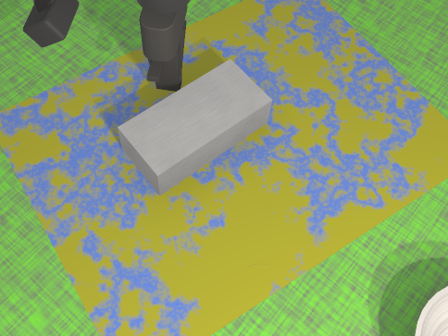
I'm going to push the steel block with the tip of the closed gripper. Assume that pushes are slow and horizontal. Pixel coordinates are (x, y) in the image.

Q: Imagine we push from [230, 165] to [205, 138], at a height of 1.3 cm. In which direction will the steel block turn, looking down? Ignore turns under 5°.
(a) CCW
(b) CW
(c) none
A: c
